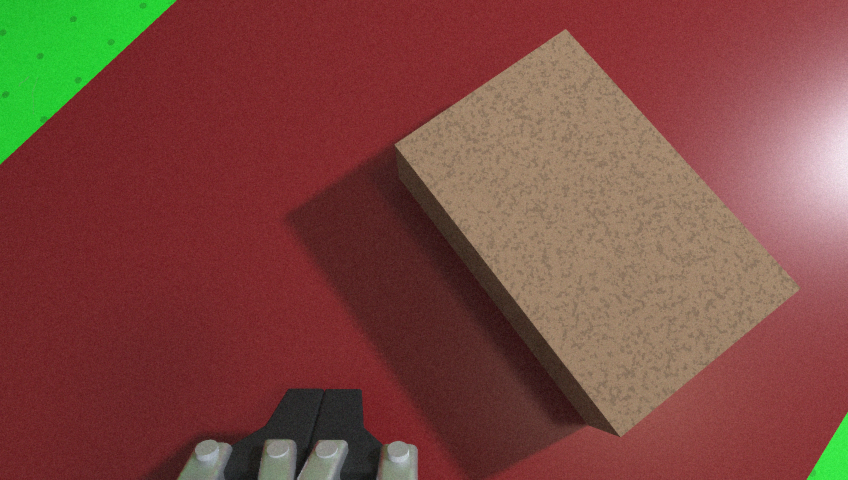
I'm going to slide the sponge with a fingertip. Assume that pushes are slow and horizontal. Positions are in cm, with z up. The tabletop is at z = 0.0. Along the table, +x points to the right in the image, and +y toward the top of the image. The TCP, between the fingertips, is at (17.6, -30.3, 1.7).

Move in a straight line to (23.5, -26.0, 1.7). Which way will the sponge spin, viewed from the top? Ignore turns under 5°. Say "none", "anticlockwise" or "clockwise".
none

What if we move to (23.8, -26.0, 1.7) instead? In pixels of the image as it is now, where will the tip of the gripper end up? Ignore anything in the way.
(555, 251)
